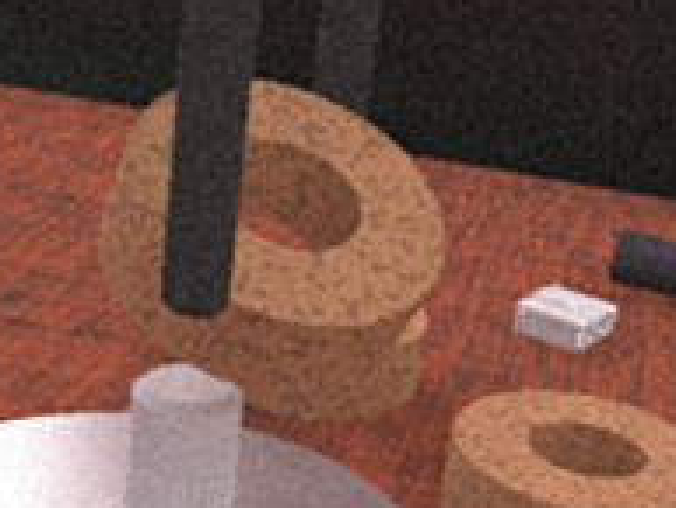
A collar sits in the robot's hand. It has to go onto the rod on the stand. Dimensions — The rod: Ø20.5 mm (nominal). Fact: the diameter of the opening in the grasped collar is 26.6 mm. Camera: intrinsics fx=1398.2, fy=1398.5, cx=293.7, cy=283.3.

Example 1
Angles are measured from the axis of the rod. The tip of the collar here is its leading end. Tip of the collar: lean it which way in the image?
Right
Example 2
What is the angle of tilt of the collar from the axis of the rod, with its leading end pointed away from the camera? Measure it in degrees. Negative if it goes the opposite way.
+26
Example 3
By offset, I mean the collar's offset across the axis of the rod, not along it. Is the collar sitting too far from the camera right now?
Yes
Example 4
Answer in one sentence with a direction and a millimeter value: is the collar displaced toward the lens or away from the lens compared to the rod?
It is displaced 3.4 mm away from the lens.
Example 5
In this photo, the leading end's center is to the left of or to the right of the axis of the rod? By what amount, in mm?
right, 10.3 mm
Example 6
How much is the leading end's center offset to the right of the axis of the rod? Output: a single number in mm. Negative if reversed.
+10.3
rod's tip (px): (188, 383)
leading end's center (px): (256, 265)
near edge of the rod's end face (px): (185, 402)
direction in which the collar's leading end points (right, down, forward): [-0.32, 0.65, 0.69]
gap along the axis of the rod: 23.2 mm
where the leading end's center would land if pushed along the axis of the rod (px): (244, 380)
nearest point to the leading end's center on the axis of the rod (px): (199, 266)
